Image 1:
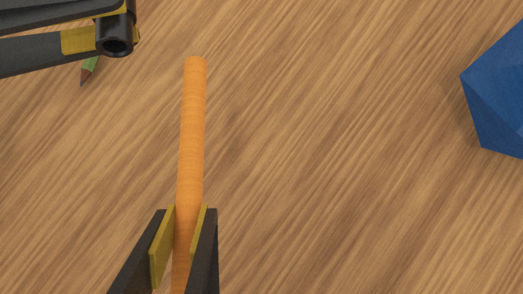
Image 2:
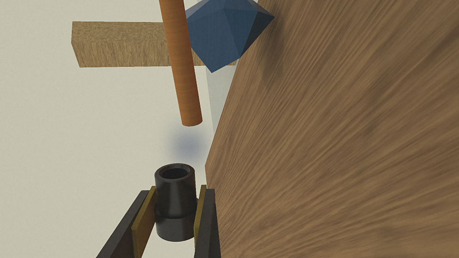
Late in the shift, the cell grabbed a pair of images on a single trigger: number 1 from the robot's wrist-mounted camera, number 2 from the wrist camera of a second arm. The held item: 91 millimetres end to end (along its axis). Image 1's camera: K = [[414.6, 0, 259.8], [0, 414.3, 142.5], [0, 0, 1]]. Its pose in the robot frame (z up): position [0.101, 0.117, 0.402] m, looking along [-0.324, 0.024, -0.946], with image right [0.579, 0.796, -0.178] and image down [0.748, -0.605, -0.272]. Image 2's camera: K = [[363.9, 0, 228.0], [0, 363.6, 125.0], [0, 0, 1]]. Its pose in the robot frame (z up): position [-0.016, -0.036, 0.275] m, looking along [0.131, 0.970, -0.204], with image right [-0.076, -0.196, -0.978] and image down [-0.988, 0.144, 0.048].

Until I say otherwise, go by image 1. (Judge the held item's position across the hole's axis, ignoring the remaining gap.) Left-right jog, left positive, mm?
31 mm
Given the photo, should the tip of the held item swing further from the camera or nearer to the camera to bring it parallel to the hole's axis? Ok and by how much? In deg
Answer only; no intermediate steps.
Nearer, 4°
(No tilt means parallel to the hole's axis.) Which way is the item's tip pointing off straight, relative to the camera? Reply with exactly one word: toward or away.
away
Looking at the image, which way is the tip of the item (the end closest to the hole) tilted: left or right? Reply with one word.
right
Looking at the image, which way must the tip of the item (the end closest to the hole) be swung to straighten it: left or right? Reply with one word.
left
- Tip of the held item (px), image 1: (195, 63)
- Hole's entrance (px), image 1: (114, 48)
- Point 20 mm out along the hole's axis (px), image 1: (115, 93)
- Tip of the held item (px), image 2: (192, 121)
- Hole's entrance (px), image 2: (174, 171)
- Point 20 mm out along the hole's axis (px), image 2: (169, 119)
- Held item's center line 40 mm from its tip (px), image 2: (176, 28)
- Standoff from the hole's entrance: 8 mm
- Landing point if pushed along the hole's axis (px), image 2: (193, 138)
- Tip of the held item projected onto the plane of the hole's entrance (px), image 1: (194, 46)
